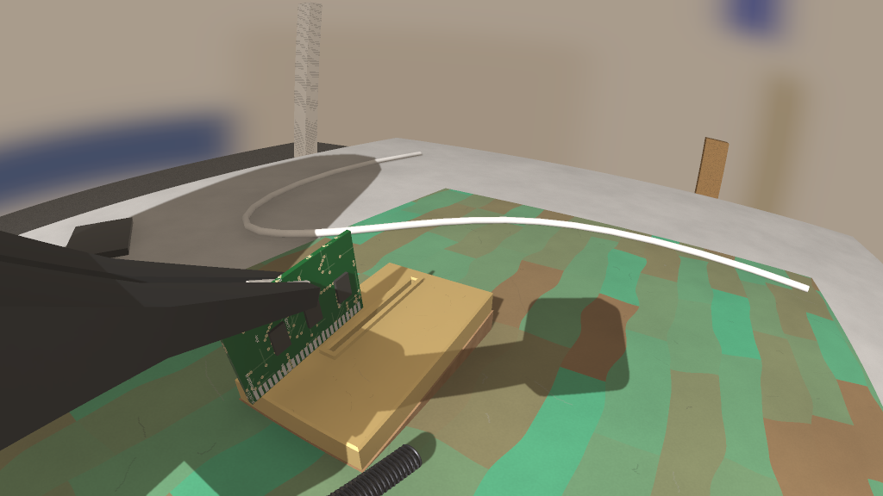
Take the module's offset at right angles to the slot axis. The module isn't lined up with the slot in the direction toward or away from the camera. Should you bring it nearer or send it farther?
Farther

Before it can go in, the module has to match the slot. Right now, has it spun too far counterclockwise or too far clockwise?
clockwise

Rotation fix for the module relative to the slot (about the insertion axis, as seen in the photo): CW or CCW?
CCW

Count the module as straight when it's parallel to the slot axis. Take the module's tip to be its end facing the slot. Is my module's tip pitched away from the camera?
Yes.

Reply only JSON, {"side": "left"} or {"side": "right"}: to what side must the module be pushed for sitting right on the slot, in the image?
{"side": "right"}

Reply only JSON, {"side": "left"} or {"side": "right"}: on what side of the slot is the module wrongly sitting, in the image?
{"side": "left"}

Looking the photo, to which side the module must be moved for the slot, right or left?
Right

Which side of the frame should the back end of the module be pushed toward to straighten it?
Right

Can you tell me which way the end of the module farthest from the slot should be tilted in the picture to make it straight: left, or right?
Right

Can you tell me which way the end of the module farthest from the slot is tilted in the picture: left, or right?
Left
